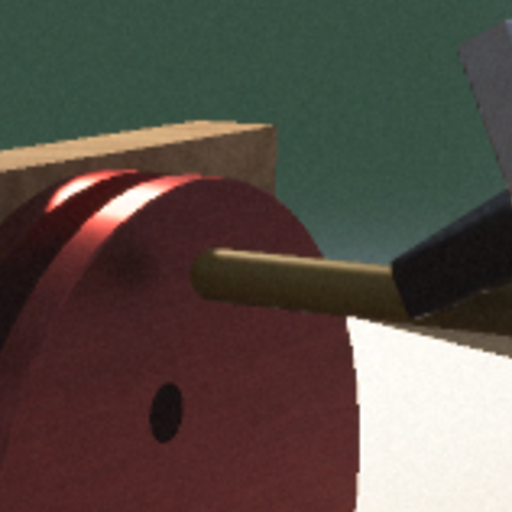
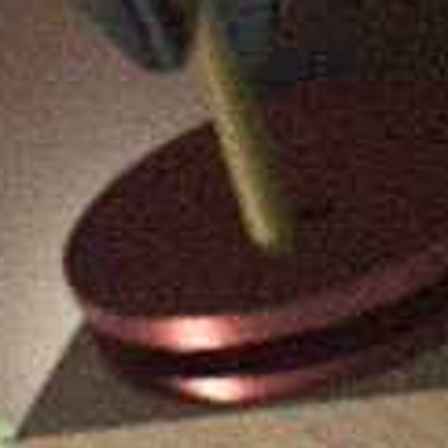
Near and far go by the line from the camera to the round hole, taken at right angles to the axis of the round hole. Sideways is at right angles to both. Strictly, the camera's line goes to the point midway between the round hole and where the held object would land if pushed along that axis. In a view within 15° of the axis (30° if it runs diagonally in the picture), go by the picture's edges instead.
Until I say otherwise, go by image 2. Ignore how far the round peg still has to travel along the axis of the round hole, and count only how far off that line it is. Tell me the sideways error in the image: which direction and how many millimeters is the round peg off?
Left, 8.0 mm
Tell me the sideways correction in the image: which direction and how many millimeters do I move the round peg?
Right, 8.0 mm
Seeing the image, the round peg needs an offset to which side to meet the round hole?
The right
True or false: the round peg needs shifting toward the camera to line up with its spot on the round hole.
False
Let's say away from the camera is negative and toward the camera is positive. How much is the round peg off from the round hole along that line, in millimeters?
+17.5 mm
